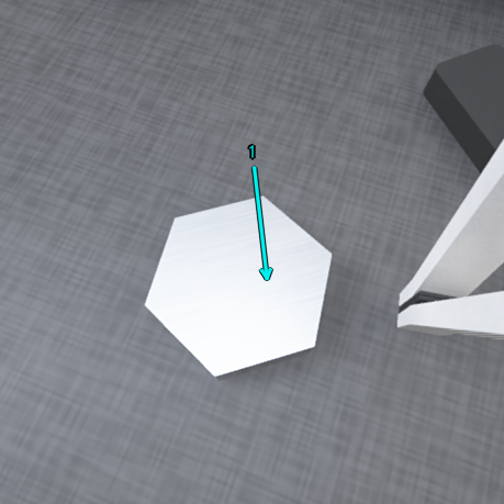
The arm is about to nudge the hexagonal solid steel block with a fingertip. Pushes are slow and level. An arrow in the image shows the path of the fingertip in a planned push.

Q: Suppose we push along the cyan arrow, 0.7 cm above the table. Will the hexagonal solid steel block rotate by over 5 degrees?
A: Yes.
